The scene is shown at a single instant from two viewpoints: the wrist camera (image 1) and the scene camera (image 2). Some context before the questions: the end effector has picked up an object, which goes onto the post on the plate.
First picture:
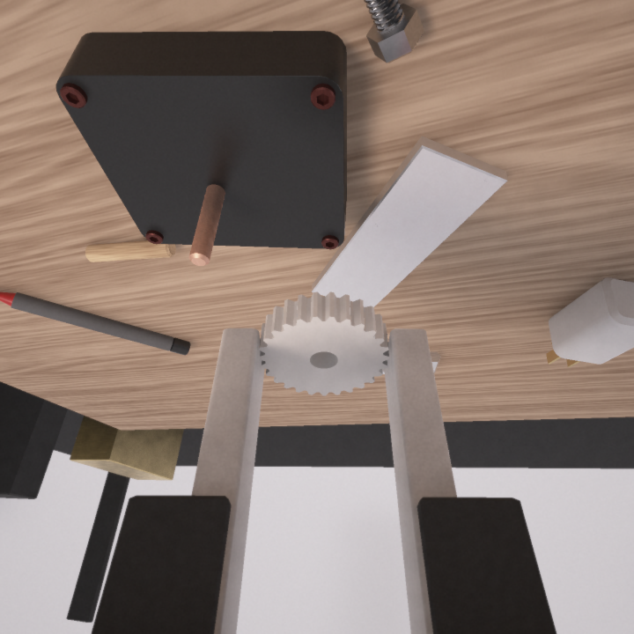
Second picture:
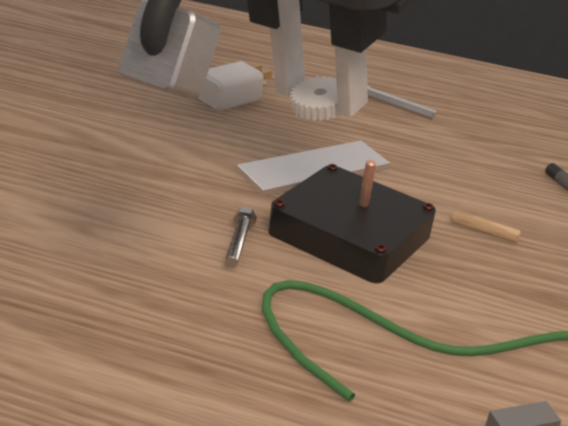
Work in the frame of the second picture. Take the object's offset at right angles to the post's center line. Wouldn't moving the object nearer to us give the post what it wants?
Yes
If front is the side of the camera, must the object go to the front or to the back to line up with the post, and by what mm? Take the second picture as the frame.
To the front, 21.5 mm.
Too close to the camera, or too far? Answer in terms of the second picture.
Too far.
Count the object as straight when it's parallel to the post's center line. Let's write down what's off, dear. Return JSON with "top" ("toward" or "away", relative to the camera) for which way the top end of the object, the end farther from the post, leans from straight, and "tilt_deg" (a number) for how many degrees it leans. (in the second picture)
{"top": "toward", "tilt_deg": 9}
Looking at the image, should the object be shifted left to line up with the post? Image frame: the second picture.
No
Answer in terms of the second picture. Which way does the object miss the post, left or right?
left
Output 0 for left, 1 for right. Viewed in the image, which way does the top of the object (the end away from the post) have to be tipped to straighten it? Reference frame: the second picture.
1
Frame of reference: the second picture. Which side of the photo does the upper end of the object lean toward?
The left.
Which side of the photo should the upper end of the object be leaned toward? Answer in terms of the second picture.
The right.
